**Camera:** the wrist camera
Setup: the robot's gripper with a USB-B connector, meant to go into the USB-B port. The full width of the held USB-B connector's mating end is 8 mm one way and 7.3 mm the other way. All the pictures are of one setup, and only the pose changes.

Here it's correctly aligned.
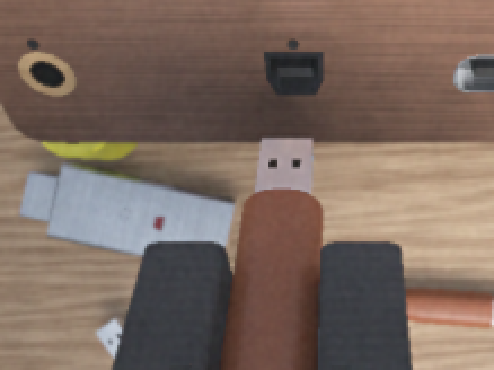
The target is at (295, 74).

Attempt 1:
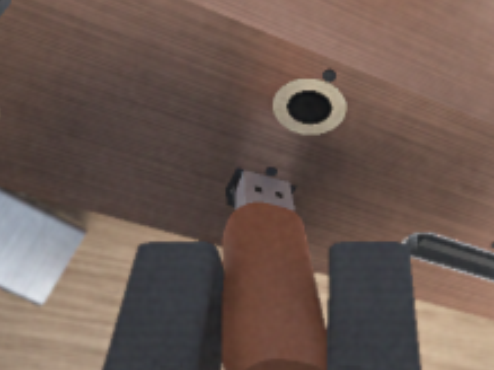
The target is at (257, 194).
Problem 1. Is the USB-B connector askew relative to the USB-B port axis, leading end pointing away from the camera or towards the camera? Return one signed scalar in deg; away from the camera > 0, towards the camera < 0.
21
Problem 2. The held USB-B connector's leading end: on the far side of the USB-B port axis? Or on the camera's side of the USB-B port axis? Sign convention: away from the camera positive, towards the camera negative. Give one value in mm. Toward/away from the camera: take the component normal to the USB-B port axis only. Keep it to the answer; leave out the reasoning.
-2
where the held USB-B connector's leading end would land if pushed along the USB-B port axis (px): (260, 187)
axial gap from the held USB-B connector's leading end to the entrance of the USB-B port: 1 mm

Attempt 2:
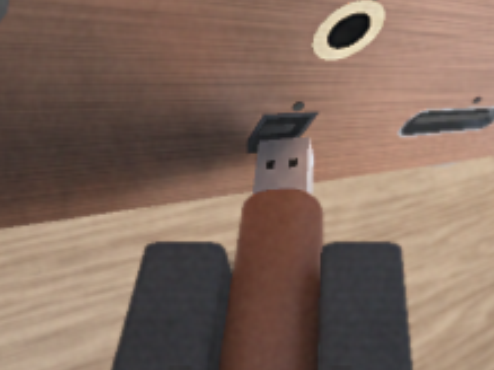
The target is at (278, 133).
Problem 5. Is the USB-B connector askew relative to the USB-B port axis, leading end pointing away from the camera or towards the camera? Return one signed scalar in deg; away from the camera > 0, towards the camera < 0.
23
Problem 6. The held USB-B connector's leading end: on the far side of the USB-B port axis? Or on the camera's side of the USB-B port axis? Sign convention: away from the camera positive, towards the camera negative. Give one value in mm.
3
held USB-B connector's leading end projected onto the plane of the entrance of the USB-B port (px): (281, 140)
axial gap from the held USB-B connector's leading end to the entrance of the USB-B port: 3 mm

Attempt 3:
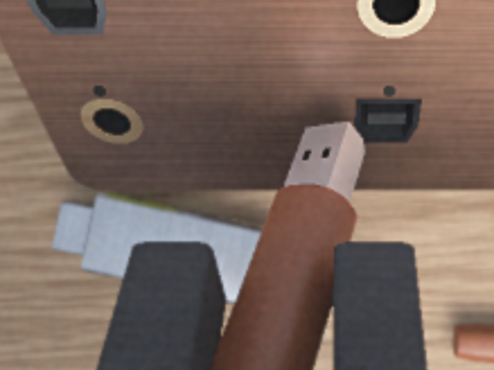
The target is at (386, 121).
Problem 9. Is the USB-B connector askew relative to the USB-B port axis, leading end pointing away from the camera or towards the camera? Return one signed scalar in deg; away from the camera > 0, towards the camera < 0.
-11
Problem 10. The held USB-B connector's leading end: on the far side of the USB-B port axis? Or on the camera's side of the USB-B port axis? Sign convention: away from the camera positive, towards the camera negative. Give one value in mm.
-4
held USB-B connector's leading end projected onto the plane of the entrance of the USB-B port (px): (339, 106)
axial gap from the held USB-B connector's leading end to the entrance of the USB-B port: 8 mm

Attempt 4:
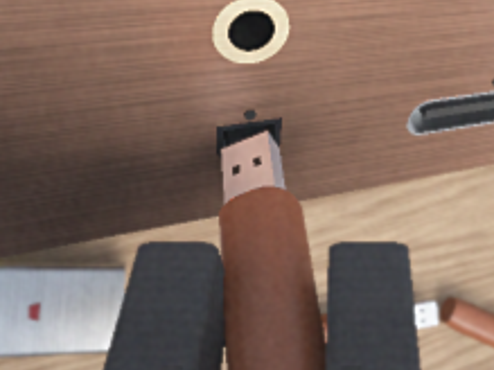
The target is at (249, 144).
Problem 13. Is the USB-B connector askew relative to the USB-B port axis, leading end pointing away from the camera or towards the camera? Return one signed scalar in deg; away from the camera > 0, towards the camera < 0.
2
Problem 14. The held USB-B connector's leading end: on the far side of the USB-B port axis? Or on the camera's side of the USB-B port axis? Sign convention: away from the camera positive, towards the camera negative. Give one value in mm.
-2
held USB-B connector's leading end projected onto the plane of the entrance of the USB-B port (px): (249, 137)
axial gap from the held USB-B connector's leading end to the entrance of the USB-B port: 4 mm

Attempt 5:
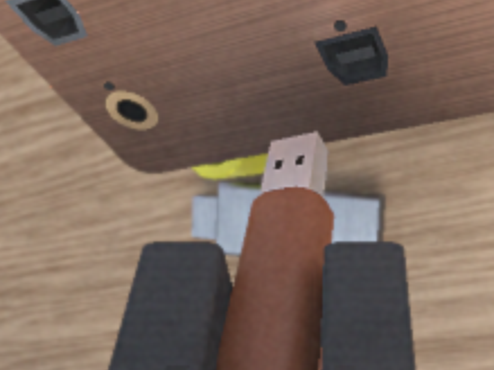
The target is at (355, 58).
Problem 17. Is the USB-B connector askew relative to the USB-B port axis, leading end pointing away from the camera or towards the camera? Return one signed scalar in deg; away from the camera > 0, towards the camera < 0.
1
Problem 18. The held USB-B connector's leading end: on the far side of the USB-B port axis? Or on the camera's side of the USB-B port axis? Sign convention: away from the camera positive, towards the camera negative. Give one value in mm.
9
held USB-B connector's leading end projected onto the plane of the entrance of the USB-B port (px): (315, 92)
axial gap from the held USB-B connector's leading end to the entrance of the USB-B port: 14 mm

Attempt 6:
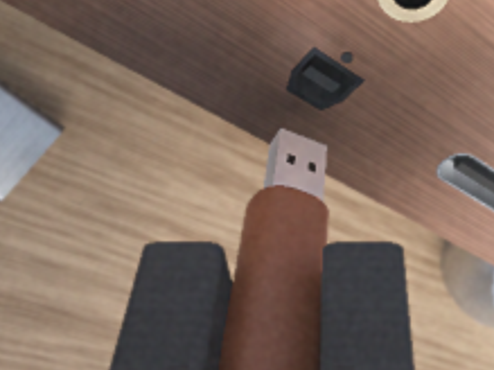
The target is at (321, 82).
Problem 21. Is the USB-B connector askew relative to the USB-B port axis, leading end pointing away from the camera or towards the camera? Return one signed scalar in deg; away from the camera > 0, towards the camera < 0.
-2
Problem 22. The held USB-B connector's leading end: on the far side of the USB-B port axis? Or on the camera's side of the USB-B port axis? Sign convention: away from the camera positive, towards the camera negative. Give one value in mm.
5
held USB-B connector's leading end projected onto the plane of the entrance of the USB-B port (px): (298, 104)
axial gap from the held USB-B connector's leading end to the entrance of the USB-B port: 11 mm

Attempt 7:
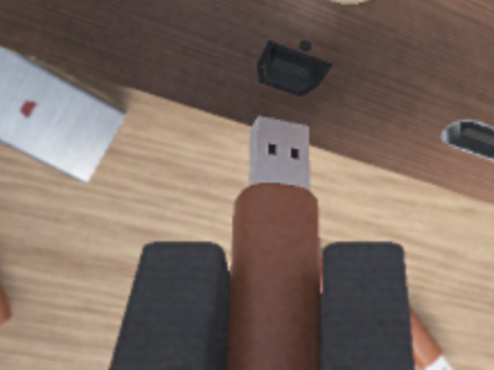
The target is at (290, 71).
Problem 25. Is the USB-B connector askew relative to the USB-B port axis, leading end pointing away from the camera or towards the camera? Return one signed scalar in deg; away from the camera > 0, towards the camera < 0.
-1
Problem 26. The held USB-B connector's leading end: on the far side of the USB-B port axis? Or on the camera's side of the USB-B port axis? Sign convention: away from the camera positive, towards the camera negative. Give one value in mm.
2
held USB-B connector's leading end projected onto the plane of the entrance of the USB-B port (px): (285, 79)
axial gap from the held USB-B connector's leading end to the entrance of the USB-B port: 11 mm
